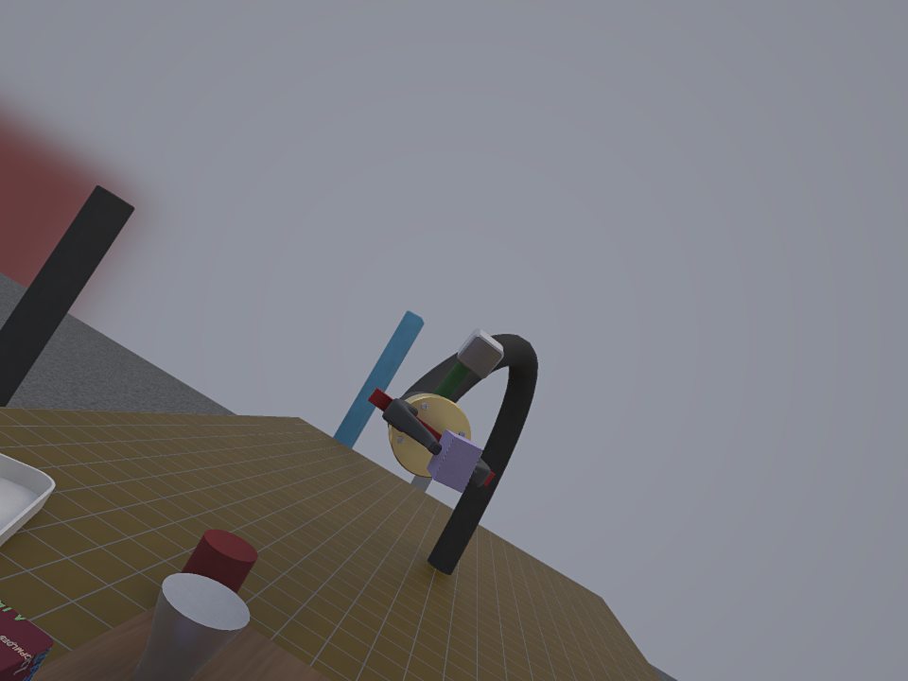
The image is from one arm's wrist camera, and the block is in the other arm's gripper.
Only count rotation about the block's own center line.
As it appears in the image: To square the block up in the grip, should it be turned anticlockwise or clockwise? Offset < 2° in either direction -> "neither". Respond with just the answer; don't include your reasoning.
Clockwise
